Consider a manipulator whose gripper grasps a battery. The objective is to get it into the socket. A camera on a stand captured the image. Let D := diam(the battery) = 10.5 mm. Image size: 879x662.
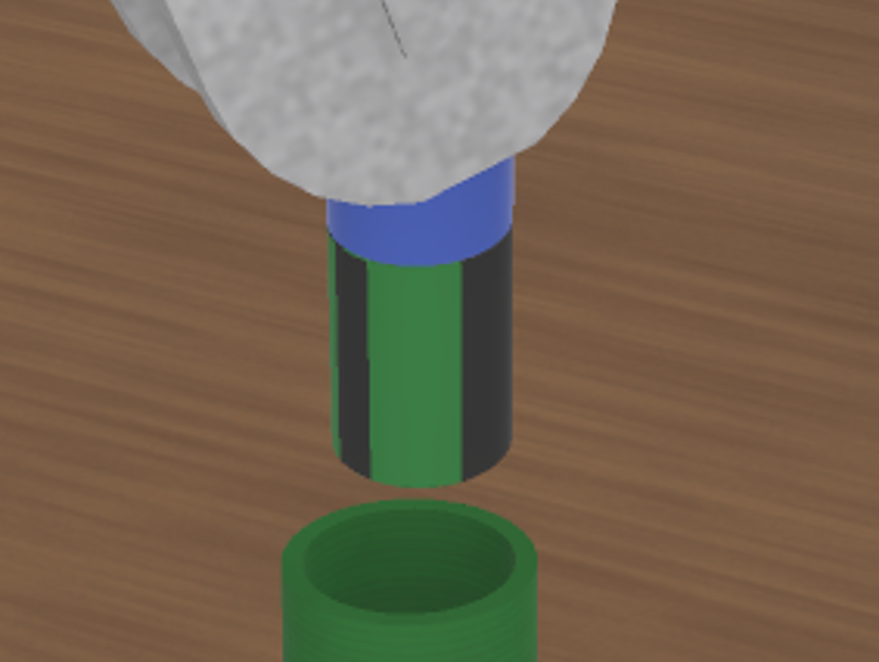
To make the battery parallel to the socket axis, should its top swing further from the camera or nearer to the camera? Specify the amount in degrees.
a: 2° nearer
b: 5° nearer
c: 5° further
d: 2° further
c
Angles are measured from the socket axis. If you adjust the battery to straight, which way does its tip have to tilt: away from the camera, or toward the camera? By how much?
Toward the camera, 5 degrees
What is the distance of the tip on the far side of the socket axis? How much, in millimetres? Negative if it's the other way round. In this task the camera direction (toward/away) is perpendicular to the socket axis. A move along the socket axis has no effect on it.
0.8
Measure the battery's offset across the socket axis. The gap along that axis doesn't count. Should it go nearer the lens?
Yes
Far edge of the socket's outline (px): [408, 509]
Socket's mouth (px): [408, 560]
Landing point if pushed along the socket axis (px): [422, 553]
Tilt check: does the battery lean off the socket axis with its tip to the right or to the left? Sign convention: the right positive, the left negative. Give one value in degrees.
0
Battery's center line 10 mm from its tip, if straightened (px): [420, 288]
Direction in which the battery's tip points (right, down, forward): [0.08, 0.79, 0.61]
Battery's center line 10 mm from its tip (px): [420, 296]
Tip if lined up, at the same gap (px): [407, 449]
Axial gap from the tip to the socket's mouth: 7.5 mm
